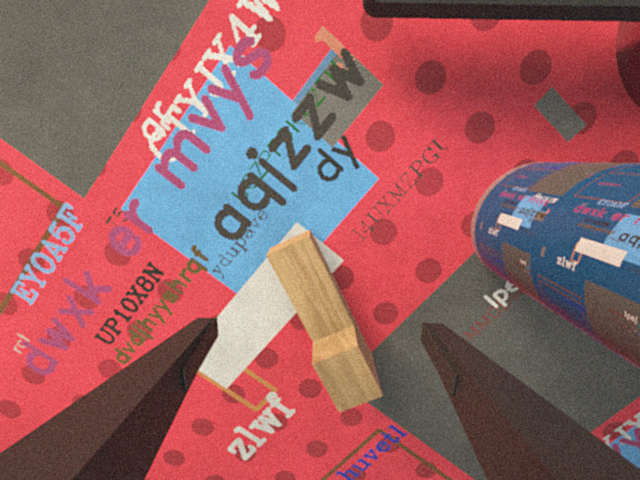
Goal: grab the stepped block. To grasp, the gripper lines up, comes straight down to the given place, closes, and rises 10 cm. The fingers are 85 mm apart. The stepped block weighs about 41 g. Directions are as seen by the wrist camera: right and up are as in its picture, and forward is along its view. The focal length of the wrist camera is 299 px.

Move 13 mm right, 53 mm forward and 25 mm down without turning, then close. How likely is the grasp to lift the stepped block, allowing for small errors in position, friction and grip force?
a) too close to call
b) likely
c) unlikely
a
